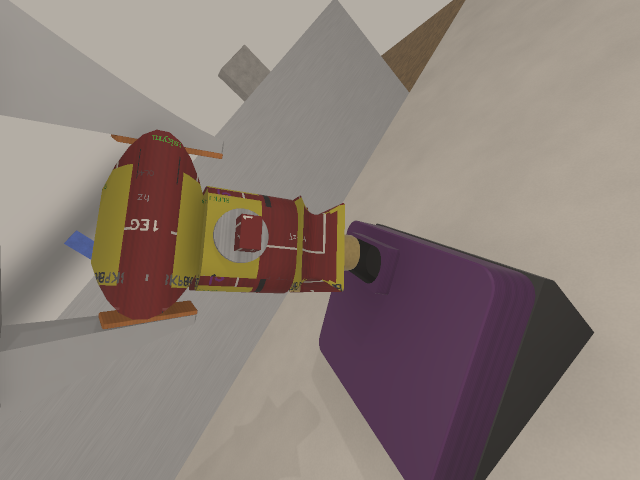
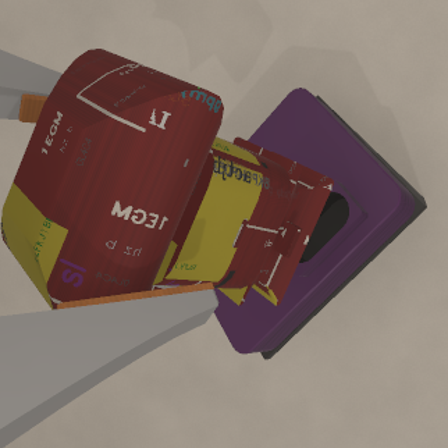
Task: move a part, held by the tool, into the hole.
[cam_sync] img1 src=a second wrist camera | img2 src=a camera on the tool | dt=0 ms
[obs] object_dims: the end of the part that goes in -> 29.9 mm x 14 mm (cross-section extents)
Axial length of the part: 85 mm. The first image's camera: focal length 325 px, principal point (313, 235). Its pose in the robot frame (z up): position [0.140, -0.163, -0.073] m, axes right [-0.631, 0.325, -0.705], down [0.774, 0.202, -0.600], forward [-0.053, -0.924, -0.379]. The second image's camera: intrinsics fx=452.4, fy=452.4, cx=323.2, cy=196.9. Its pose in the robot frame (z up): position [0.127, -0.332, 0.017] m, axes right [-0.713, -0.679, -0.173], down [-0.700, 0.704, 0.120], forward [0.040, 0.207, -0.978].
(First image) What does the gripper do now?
Swing the part's rear end 4 degrees toward the top of the picture and 4 degrees away from the viewer, pivoting on its leading end. Turn it 21 degrees clockwise, as seen from its rear end. Shift the part 3 mm away from the viewer. Then slide it straight in.
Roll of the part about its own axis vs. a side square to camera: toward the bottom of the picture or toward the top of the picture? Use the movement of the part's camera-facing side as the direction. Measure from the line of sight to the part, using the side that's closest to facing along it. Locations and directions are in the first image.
Up
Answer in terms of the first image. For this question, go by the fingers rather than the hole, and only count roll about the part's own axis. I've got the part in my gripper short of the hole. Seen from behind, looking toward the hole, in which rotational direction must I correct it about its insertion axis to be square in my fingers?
Clockwise
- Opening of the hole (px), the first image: (361, 259)
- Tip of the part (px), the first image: (341, 254)
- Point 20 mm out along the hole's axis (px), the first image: (320, 252)
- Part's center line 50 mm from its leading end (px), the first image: (219, 243)
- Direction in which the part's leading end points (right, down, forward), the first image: [0.90, 0.11, 0.42]
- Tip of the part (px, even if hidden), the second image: (295, 229)
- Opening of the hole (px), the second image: (315, 227)
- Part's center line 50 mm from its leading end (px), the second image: (180, 203)
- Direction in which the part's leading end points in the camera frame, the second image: [0.56, 0.20, 0.80]
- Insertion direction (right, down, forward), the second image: [0.48, 0.21, 0.85]
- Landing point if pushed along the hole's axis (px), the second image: (311, 234)
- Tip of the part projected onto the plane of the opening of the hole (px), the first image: (364, 259)
